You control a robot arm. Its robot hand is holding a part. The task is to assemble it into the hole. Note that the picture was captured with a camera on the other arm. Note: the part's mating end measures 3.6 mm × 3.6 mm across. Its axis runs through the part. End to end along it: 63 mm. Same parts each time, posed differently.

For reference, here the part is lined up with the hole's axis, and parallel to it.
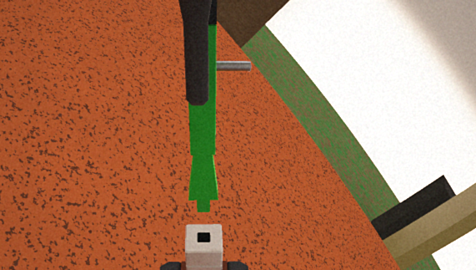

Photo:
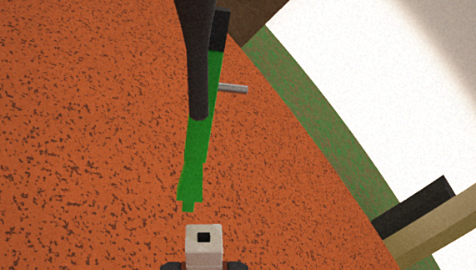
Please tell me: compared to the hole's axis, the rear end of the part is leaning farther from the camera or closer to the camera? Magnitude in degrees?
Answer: Closer, 0.4°
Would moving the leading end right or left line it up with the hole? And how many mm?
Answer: Right, 4.7 mm
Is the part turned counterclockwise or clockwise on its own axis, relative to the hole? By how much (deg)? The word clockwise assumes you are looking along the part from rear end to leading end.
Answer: 0.0°
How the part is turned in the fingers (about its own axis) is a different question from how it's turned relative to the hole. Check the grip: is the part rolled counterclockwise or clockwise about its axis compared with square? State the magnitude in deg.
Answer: 0.0°
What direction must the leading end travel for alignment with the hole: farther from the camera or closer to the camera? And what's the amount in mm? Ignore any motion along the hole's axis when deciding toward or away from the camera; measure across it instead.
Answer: Closer, 8.6 mm
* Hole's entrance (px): (203, 237)

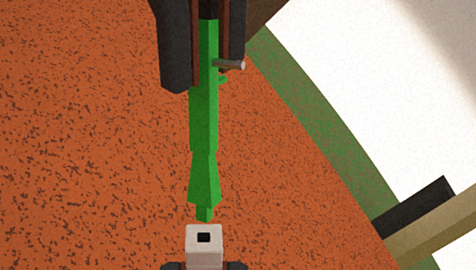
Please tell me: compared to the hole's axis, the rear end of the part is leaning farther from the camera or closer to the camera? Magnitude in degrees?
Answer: Farther, 15.3°
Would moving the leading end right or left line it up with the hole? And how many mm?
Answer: Left, 0.2 mm
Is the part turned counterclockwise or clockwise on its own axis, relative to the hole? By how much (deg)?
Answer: Clockwise, 31.2°
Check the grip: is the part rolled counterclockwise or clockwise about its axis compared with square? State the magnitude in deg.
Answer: Counterclockwise, 15.4°
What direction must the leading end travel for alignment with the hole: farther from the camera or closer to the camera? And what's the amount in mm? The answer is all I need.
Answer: Farther, 3.0 mm
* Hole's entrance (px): (203, 237)

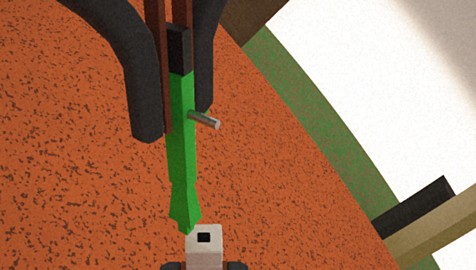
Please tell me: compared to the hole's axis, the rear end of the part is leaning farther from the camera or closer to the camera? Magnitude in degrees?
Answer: Closer, 3.0°
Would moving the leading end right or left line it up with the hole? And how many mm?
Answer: Right, 5.2 mm
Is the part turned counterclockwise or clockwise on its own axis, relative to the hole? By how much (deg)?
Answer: Clockwise, 35.3°
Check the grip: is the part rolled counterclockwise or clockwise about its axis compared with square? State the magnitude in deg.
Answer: Counterclockwise, 8.6°
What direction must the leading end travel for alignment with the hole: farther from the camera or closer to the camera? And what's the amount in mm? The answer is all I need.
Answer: Closer, 0.5 mm
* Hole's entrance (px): (203, 237)

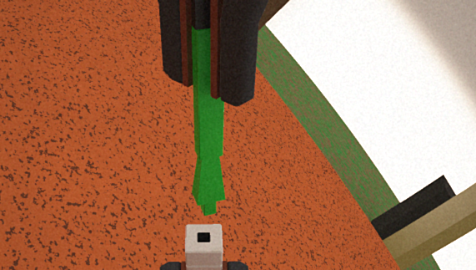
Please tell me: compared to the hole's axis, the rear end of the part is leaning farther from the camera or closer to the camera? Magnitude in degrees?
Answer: Farther, 0.7°
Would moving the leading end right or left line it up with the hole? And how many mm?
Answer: Left, 1.4 mm
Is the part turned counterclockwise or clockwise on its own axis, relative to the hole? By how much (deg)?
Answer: Counterclockwise, 16.9°
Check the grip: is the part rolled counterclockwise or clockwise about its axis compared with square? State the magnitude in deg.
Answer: Clockwise, 30.7°
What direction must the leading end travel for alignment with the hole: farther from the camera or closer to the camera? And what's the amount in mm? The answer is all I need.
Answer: 0.0 mm
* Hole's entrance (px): (203, 237)

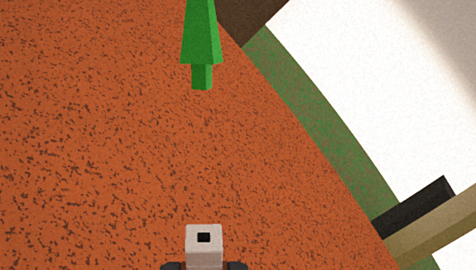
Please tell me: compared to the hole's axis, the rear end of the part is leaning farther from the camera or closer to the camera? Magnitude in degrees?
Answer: Farther, 19.0°
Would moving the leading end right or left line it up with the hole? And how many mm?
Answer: 0.0 mm
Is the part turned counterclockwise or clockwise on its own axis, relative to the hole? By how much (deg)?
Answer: Clockwise, 23.5°
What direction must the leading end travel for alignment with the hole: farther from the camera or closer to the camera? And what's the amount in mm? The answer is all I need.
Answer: Farther, 0.2 mm
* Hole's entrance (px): (203, 237)

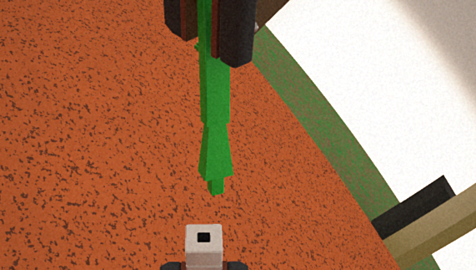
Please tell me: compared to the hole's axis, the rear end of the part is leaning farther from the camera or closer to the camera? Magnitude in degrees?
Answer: Farther, 9.1°
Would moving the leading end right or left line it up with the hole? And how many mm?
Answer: Left, 3.3 mm
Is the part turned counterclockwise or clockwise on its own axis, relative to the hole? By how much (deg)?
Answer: Counterclockwise, 20.7°
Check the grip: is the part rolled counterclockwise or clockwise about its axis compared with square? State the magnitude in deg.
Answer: Clockwise, 21.7°
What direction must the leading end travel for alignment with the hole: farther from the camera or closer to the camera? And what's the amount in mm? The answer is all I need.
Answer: Closer, 0.2 mm
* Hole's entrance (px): (203, 237)

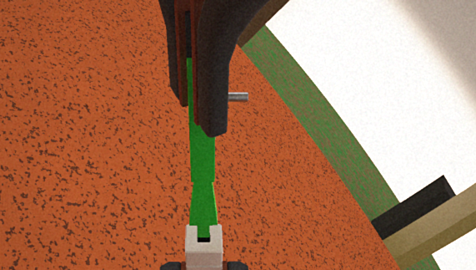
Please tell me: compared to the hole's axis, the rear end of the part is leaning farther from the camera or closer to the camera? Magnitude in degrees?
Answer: Farther, 4.3°
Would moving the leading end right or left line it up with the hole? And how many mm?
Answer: Right, 0.1 mm
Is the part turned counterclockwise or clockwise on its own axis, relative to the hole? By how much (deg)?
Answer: Clockwise, 0.1°
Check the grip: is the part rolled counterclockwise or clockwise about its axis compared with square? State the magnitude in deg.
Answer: Clockwise, 24.9°
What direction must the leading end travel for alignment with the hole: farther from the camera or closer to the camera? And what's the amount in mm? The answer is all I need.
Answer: Farther, 2.4 mm
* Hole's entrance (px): (203, 237)
